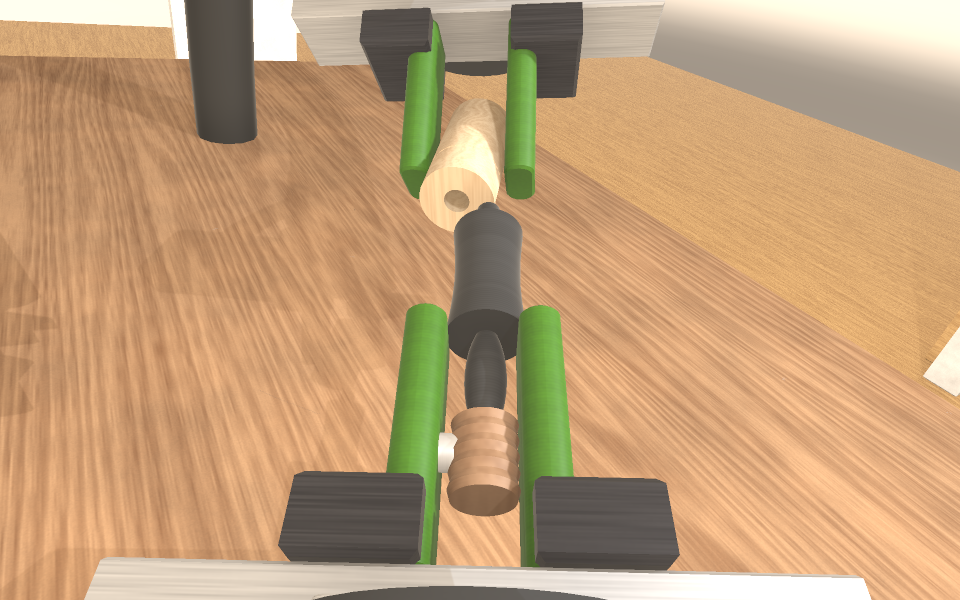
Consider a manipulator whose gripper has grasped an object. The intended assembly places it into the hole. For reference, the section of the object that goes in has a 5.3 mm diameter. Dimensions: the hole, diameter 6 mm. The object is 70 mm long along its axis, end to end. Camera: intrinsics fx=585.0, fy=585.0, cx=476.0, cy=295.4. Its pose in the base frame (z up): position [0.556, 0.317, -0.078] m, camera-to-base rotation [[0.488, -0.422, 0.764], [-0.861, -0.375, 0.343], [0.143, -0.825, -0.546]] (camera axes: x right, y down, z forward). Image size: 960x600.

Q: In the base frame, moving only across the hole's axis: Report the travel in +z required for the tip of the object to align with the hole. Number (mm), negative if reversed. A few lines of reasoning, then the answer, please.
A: Move right ≈ -7.7 mm, along [0.39, -0.91, -0.12]
Move away from the camera ≈ 0.3 mm, along [0.09, 0.17, -0.98]
z: -7.7 × -0.12 + 0.3 × -0.98 = 0.6 mm
Answer: 0.6
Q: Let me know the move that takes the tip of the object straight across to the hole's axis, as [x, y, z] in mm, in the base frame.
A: [-3.0, 7.1, 0.7]
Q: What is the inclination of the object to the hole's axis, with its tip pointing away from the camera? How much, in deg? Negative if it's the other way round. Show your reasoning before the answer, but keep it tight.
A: If it were straight, the object would be seen about 34° from end-on
It's seen about 37° from end-on
Its back end leans 37 - 34 = 3° away from the camera, so its tip points toward the camera
Answer: -3
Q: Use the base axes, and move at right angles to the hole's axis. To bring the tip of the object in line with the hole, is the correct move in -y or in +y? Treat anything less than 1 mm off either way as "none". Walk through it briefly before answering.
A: Move right ≈ -7.7 mm, along [0.39, -0.91, -0.12]
Move away from the camera ≈ 0.3 mm, along [0.09, 0.17, -0.98]
y: -7.7 × -0.91 + 0.3 × 0.17 = 7.1 mm
Answer: +y
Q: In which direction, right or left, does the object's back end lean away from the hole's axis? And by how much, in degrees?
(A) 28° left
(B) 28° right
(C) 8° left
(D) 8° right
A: D
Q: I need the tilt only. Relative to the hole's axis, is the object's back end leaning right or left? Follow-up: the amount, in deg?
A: Right, 8°
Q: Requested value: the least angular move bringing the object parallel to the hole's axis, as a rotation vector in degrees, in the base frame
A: [0, 3, -8]
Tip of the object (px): [488, 210]
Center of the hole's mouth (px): [456, 201]
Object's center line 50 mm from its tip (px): [485, 387]
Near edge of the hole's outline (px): [459, 190]
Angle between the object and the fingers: 5°
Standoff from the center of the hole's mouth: 0.5 mm
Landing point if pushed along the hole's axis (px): [488, 209]
